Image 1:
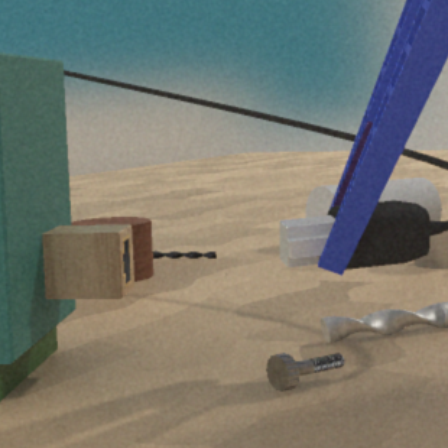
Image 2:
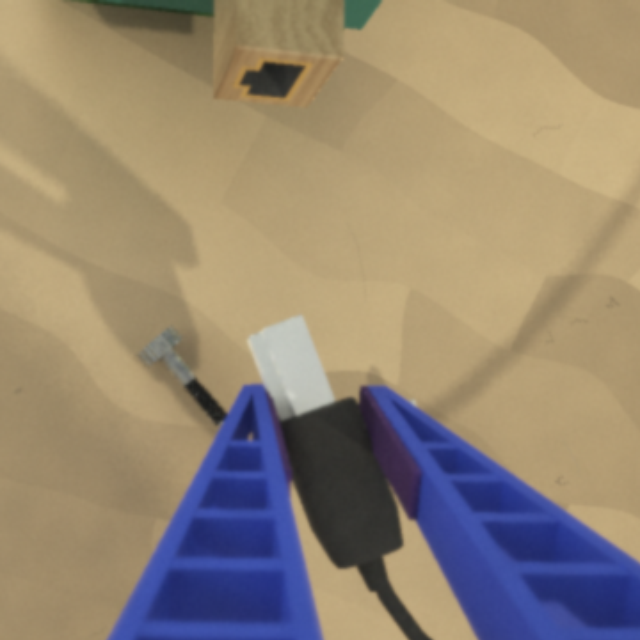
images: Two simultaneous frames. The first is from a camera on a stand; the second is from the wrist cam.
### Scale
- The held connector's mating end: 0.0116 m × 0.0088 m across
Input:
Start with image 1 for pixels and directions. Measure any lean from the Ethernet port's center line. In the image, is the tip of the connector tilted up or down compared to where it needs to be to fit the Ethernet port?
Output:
down
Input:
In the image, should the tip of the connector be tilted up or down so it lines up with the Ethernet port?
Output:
up
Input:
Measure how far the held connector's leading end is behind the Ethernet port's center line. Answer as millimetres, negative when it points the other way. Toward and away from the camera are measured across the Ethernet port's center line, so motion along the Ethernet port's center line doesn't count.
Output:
-1.0
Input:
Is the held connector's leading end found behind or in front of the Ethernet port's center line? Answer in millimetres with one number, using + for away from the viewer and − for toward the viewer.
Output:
-1.0
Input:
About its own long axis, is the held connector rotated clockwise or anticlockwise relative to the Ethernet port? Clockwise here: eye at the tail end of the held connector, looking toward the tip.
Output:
Anticlockwise
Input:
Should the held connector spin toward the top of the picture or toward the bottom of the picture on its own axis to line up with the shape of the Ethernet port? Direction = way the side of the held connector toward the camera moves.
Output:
Up
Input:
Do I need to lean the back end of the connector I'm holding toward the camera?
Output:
Yes.
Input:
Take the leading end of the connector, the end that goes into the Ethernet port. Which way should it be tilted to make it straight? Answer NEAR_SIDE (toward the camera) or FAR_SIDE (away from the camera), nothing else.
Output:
FAR_SIDE
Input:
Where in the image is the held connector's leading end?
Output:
(283, 244)
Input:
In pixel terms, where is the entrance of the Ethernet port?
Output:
(127, 260)
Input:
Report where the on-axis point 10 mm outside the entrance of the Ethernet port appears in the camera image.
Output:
(161, 260)
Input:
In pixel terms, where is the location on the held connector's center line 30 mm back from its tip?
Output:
(387, 232)
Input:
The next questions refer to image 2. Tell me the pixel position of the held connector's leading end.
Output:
(278, 326)
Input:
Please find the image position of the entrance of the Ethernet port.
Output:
(275, 80)
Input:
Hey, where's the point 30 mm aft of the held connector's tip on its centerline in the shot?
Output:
(344, 496)
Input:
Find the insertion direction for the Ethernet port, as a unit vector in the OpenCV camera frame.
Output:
[0.01, -1.00, 0.07]
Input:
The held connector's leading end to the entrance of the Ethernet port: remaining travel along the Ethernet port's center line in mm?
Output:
44.3 mm
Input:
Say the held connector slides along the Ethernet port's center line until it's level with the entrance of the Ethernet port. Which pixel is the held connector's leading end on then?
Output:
(279, 68)
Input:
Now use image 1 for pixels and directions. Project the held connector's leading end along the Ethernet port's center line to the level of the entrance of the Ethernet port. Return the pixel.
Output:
(126, 246)
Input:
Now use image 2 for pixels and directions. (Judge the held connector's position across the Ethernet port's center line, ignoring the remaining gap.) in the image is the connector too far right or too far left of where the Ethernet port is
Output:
too far right
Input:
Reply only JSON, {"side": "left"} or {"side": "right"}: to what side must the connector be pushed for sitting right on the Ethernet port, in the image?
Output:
{"side": "left"}
